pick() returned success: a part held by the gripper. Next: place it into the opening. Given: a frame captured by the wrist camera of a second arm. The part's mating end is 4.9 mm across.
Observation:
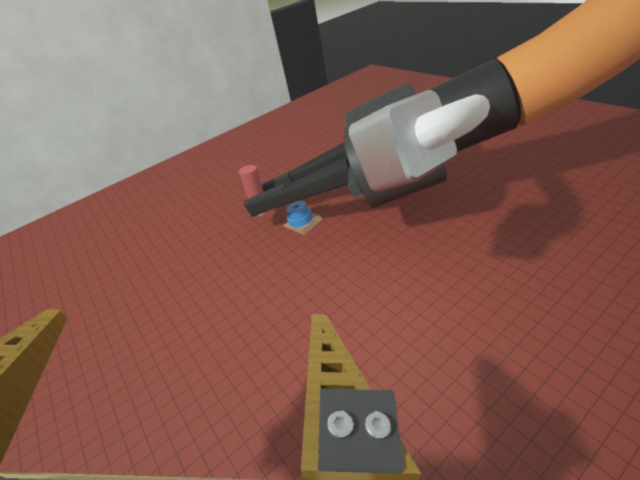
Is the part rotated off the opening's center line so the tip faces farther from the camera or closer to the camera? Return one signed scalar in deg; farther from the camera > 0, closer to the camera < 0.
6
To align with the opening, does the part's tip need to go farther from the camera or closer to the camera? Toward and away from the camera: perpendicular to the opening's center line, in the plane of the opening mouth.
closer
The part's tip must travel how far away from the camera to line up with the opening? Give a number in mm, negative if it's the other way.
-10.8
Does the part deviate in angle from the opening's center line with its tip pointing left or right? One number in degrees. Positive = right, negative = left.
-7
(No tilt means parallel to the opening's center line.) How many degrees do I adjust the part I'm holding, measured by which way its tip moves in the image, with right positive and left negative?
7°
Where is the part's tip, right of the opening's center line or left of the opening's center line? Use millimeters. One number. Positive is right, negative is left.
-27.2
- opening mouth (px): (295, 206)
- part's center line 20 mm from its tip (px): (255, 193)
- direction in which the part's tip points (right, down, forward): [0.16, 0.78, 0.61]
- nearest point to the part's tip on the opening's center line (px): (295, 206)
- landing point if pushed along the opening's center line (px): (261, 214)
